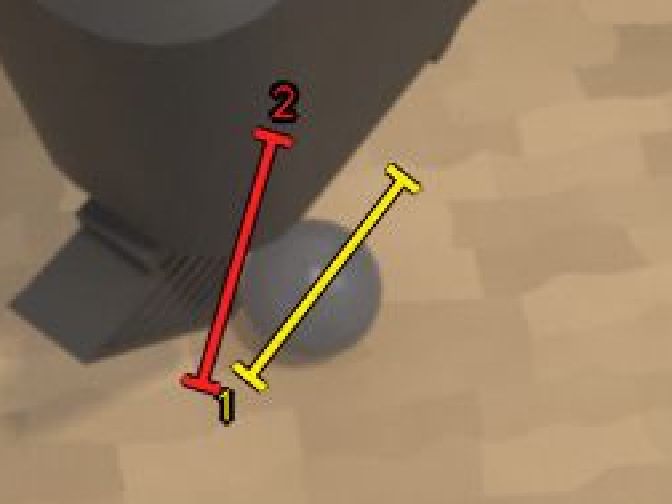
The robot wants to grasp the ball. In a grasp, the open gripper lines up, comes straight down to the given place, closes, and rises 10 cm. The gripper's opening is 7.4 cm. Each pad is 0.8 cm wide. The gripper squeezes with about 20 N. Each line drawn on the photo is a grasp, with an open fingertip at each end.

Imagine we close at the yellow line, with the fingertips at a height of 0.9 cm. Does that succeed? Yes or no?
Yes
